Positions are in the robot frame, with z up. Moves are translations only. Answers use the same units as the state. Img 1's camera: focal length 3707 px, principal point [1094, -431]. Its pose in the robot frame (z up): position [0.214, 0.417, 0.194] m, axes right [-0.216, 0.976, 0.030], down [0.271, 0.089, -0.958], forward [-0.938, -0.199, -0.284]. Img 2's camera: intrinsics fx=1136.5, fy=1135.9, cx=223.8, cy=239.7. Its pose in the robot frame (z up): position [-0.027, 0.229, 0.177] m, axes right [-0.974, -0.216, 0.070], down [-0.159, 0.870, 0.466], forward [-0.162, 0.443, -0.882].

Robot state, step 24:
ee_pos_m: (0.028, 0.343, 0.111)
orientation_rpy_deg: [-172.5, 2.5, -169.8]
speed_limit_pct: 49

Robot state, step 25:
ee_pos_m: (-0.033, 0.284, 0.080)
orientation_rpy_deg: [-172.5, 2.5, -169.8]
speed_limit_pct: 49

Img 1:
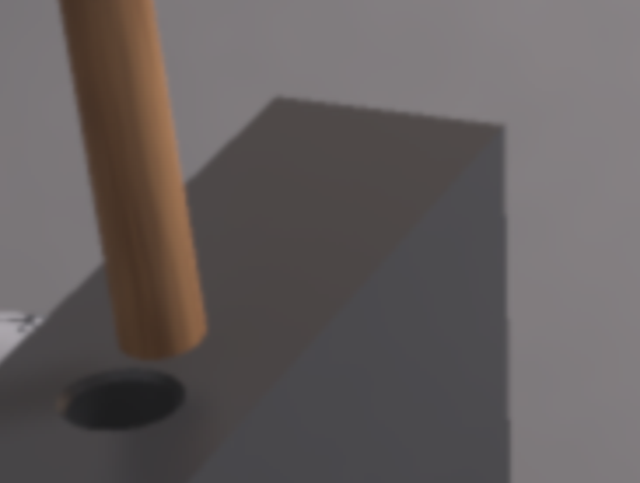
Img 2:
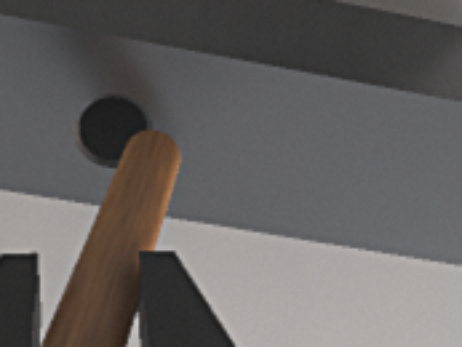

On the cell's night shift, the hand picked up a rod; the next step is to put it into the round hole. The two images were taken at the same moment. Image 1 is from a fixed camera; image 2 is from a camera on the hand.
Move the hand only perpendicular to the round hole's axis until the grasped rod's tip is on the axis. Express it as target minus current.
(0.005, -0.001, 0.000)
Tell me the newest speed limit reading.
49%
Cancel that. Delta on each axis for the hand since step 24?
(-0.061, -0.059, -0.031)
